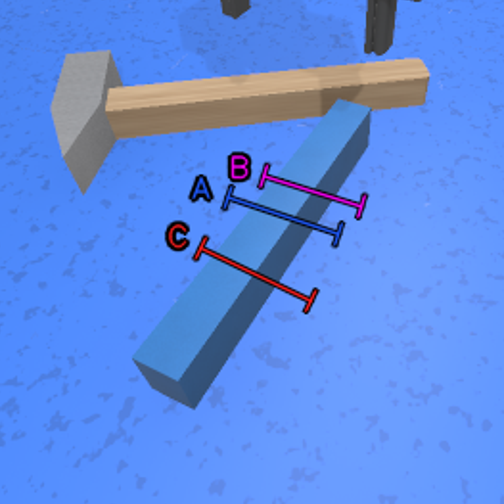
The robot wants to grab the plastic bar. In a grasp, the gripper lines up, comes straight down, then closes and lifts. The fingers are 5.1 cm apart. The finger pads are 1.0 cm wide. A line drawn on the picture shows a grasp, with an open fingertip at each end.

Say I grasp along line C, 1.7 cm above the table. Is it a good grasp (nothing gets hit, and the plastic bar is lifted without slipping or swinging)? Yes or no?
Yes
